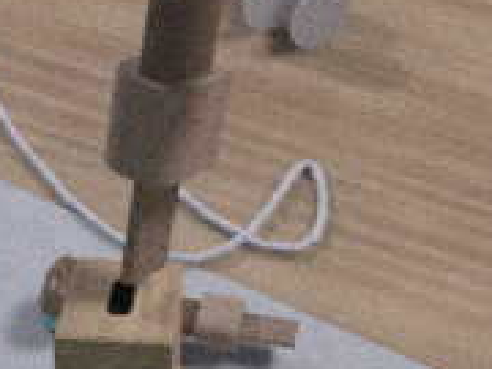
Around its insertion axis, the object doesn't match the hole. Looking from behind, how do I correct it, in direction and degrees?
Counter-clockwise by 30°

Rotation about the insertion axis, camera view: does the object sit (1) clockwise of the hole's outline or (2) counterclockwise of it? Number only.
1

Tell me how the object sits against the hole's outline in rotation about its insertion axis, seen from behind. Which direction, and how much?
Clockwise, 30 degrees

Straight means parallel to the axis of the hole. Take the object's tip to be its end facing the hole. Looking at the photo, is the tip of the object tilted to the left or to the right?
To the left.

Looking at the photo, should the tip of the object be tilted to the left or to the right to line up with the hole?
To the right.

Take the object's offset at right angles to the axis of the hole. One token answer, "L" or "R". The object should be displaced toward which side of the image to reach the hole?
L

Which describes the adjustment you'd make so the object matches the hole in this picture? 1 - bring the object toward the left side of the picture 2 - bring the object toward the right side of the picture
1
